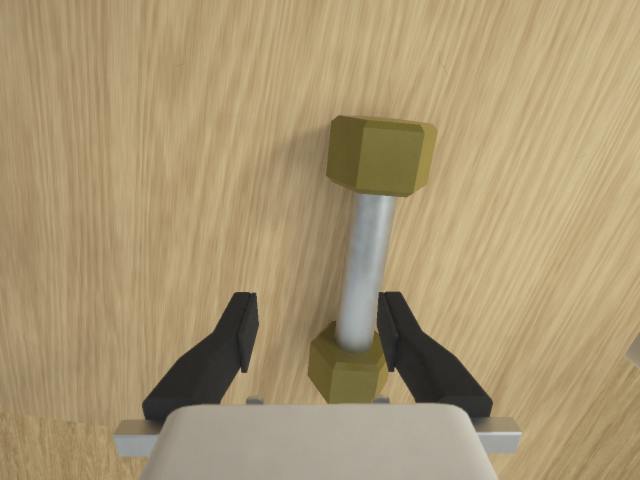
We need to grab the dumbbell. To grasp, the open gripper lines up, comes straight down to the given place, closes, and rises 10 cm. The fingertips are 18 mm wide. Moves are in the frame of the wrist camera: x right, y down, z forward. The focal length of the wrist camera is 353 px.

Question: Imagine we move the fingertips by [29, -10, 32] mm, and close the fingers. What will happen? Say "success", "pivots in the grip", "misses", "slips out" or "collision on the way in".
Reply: slips out

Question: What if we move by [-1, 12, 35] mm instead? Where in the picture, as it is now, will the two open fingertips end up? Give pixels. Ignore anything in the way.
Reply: [266, 318] and [365, 318]
